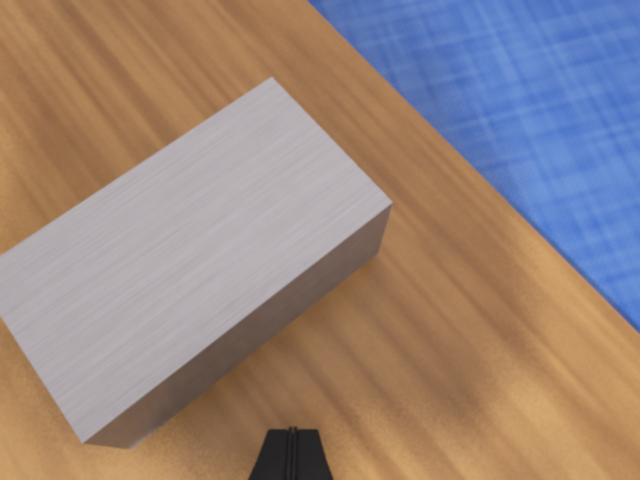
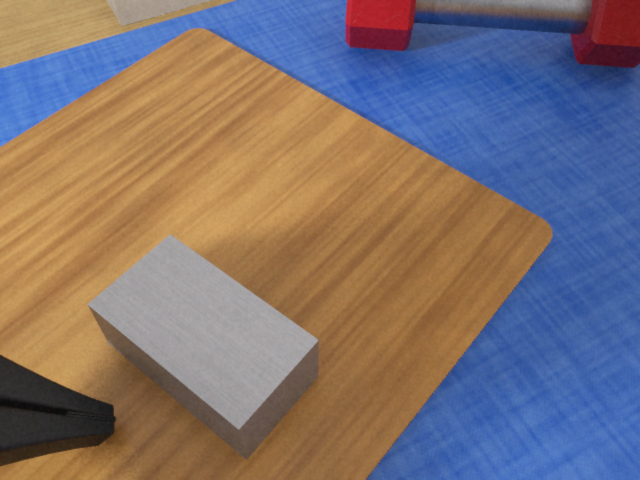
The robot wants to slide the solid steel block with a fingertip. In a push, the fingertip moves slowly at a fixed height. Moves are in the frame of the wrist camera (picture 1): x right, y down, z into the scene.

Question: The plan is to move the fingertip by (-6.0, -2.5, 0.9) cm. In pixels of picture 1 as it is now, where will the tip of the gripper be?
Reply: (53, 332)

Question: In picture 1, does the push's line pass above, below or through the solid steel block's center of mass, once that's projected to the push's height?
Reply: Below it

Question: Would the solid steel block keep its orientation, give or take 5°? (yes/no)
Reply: no
